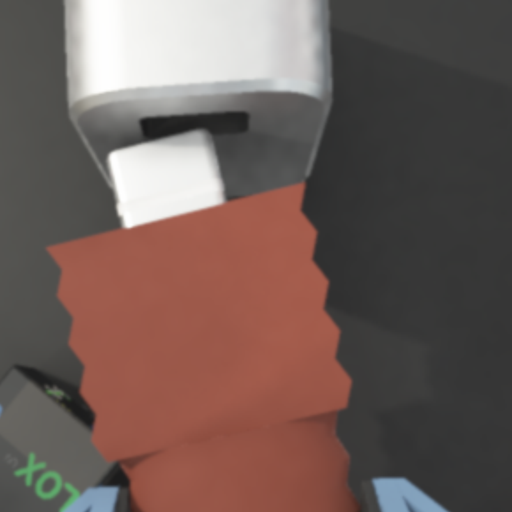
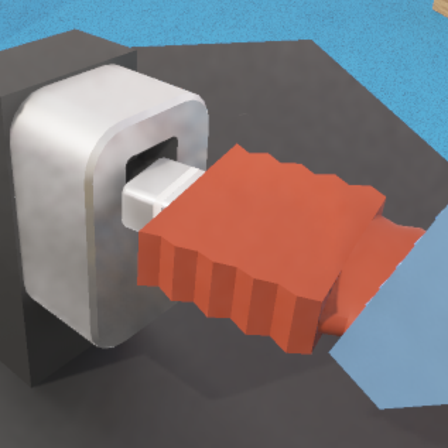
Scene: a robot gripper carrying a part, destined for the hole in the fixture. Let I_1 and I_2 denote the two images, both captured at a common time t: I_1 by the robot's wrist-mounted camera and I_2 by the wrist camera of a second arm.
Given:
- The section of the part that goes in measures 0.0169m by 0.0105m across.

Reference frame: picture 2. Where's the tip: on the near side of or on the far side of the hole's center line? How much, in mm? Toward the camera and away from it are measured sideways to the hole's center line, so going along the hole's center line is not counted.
3 mm to the near side
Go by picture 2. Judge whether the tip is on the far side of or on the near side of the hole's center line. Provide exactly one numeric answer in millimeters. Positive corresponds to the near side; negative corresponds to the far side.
3
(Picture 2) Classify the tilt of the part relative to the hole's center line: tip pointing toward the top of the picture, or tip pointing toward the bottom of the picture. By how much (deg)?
5.7° down
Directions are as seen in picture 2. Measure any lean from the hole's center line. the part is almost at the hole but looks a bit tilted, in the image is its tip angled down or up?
its tip is angled down.
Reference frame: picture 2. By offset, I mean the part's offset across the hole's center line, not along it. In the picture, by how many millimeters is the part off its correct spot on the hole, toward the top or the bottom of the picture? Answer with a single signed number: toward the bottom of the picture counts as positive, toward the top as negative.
+6 mm
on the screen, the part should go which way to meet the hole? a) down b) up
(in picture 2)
b
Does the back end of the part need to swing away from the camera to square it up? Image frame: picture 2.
No
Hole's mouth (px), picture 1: [194, 125]
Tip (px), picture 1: [159, 149]
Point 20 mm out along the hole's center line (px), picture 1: [199, 251]
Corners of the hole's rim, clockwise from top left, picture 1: [137, 117], [249, 110], [248, 133], [144, 139]
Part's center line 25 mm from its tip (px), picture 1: [195, 300]
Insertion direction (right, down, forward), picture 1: [-0.04, -1.00, 0.01]
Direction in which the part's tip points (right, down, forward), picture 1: [-0.23, -0.97, 0.00]
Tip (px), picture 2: [142, 190]
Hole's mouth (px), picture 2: [152, 167]
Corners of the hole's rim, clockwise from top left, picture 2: [125, 159], [178, 133], [176, 174], [125, 202]
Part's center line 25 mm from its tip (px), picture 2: [245, 229]
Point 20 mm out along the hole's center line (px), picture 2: [222, 200]
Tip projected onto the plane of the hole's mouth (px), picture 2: [134, 185]
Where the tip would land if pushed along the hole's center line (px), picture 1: [158, 132]
